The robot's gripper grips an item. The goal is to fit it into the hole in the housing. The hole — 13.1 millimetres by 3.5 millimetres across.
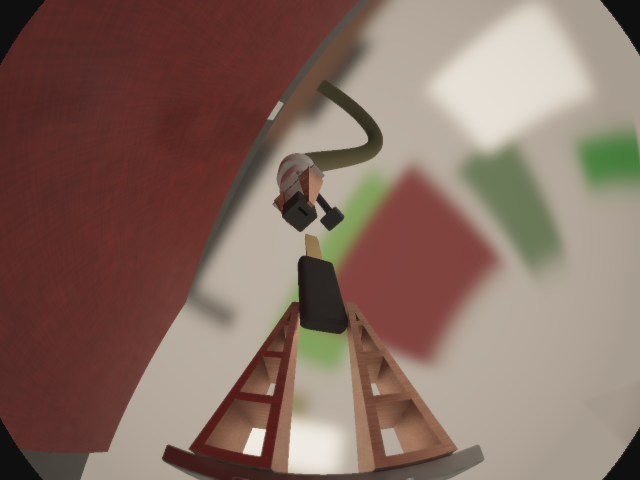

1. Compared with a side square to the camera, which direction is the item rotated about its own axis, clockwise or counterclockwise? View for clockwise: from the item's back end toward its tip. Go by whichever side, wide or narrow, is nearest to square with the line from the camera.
clockwise
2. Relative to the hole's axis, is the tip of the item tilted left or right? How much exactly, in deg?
0.2° right
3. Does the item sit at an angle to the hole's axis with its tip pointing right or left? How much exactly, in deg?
0.2° right
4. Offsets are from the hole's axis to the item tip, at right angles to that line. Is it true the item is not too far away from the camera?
Yes
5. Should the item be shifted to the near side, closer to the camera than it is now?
No
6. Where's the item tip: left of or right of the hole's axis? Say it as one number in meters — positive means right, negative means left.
0.0045
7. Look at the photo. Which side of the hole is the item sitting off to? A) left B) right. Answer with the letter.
B
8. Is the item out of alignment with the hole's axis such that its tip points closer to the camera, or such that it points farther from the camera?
farther
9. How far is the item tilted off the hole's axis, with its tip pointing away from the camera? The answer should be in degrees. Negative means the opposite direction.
3.2
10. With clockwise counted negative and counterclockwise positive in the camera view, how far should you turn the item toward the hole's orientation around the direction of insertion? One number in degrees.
-25.9°
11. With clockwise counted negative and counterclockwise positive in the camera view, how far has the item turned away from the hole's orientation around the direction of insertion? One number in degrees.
+25.9°
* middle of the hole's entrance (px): (303, 211)
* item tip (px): (311, 235)
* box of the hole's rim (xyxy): [297, 206, 308, 216]
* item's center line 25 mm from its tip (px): (313, 250)
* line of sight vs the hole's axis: 23.4°
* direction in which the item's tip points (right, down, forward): [-0.11, -0.46, 0.88]
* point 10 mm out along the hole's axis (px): (303, 215)
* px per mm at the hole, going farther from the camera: 0.9
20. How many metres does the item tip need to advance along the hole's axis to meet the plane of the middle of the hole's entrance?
Hard to tell from this far: about 0.0420 to 0.0670 m. A closer look would settle it.
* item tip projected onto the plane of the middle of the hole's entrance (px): (306, 207)
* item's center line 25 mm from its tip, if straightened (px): (313, 252)
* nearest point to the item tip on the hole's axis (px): (306, 240)
